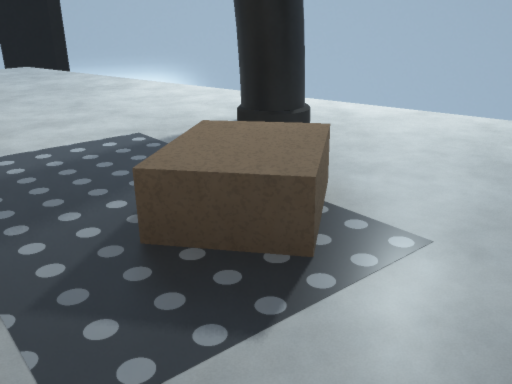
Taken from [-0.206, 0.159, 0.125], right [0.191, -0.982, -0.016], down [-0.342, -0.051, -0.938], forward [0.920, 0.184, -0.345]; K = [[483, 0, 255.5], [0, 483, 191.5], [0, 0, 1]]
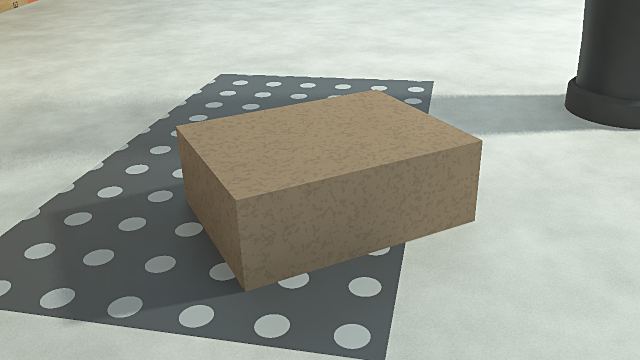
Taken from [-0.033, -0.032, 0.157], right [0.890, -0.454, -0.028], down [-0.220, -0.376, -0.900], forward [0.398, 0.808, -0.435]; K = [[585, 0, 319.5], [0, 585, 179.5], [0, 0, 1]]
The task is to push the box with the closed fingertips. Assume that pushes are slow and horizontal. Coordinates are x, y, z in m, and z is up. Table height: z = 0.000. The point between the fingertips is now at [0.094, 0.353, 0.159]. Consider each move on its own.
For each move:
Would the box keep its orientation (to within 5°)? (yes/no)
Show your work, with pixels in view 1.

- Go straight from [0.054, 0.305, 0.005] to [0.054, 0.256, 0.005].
Center of mass: [247, 175]
Path: [110, 216] to [184, 221]
Looking along the push, its line passes 0.042 m right of the center of mass.
Pushing on the right turns it counterclockwise.
Answer: no

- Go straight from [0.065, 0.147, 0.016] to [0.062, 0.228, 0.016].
Center of mass: [247, 175]
Path: [365, 209] to [231, 203]
Looking along the push, its line passes 0.032 m left of the center of mass.
Pushing on the left turns it clockwise.
Answer: no
